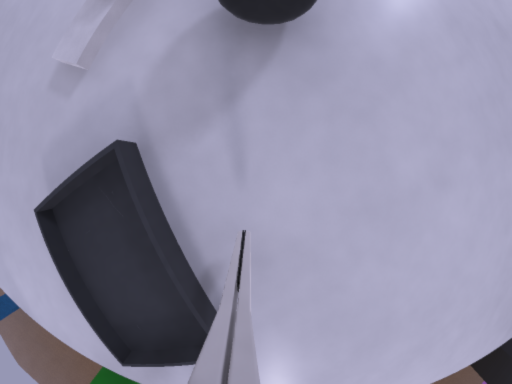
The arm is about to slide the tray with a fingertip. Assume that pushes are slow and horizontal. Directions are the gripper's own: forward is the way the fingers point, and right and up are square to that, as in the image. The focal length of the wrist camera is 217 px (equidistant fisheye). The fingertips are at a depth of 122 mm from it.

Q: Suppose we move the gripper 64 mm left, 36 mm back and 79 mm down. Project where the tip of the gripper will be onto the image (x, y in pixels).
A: (164, 333)

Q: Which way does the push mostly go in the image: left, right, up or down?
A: down

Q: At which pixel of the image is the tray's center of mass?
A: (120, 277)

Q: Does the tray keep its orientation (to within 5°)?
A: No.

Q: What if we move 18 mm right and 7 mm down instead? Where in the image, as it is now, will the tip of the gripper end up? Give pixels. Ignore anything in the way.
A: (274, 244)
